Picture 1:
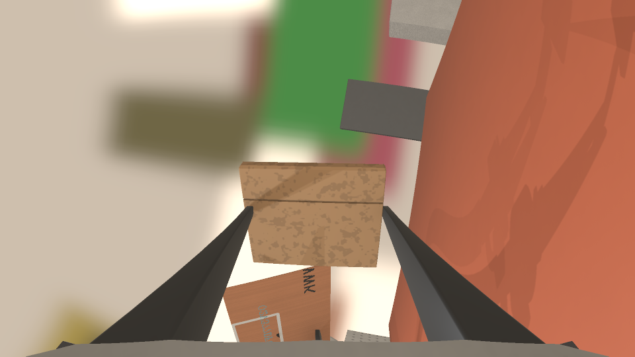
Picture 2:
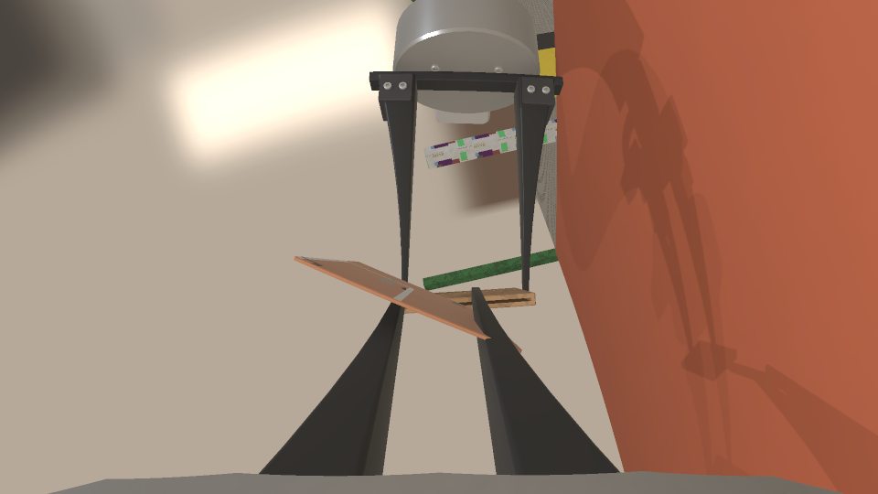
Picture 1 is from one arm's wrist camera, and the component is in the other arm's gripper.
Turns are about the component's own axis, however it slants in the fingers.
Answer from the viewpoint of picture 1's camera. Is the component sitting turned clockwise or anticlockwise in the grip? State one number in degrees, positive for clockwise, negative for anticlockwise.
-22.5

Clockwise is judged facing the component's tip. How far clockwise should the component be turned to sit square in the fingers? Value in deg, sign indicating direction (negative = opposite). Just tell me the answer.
+22.5

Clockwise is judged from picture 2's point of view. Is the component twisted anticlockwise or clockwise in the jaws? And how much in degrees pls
clockwise, 22.5°

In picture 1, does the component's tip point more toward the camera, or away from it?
toward

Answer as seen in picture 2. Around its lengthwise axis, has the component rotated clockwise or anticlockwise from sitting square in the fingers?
clockwise
